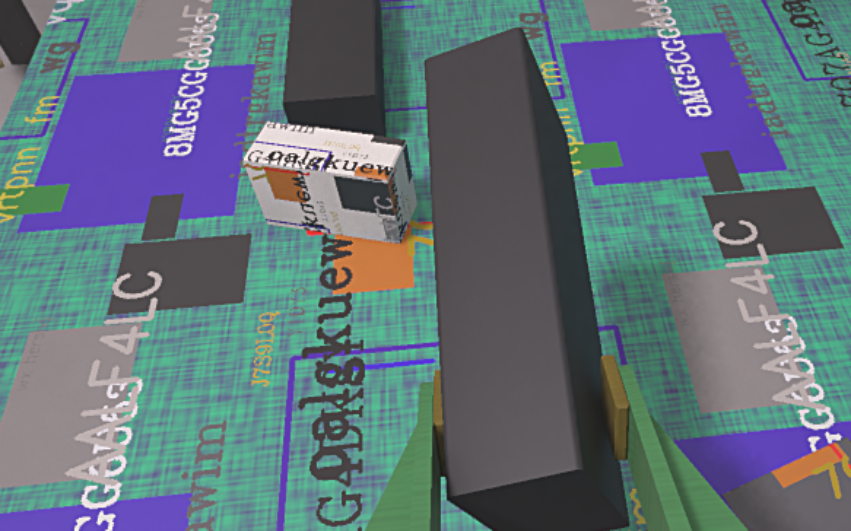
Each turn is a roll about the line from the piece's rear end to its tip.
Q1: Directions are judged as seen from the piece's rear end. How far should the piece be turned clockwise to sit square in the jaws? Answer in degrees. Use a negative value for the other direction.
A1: 18.8
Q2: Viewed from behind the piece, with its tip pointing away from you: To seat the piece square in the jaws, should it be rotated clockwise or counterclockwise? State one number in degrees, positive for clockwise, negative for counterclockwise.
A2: 18.8
